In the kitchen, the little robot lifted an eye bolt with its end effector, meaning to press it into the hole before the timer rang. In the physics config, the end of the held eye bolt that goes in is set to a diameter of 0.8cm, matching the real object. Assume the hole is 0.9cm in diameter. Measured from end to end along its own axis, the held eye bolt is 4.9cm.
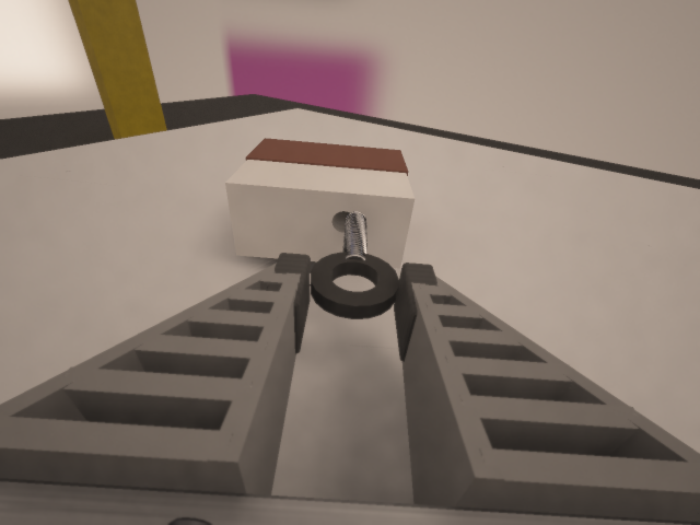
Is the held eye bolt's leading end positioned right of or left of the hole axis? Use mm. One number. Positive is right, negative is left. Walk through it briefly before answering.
Leading end at (356, 220), hole at (344, 222)
Gap along the axis ≈ 0.2 mm
Pushed straight in, it lands at (356, 220)
Its miss has a component of 12.0 px right
Scale that way ≈ 2.67 px/mm
Offset = 12.0 / 2.67 = 4.5 mm
So: 4.5
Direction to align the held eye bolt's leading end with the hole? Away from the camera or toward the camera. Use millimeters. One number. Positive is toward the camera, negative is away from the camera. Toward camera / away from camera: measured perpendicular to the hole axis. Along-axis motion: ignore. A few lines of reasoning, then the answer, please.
Leading end at (356, 220), hole at (344, 222)
Gap along the axis ≈ 0.2 mm
Pushed straight in, it lands at (356, 220)
Its miss has a component of 2.5 px toward the camera
Scale that way ≈ 2.39 px/mm
Offset = 2.5 / 2.39 = 1.0 mm
So: -1.0
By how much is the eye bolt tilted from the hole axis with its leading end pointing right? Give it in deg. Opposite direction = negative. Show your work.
Leading end at (356, 220)
30 mm back along its center line: (354, 267)
If it were straight, that would be at (354, 267)
The difference has a component of 0.1 px left
At about 3.38 px/mm, that's 0.1 / 3.38 = 0.0 mm
Its rear end leans asin(0.0 / 30) = 0° that way
So: 0
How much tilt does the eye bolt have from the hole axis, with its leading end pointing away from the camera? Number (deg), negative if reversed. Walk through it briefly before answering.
Leading end at (356, 220)
30 mm back along its center line: (354, 267)
If it were straight, that would be at (354, 267)
The difference has a component of 0.2 px toward the camera
At about 2.75 px/mm, that's 0.2 / 2.75 = 0.1 mm
Its rear end leans asin(0.1 / 30) = 0° that way
So: 0
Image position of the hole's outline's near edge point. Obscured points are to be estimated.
(344, 211)
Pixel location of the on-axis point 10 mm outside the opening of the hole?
(342, 235)
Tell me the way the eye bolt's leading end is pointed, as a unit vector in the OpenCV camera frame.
[0.03, -0.57, 0.82]
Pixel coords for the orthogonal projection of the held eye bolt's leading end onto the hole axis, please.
(344, 222)
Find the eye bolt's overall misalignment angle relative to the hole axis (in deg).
0°
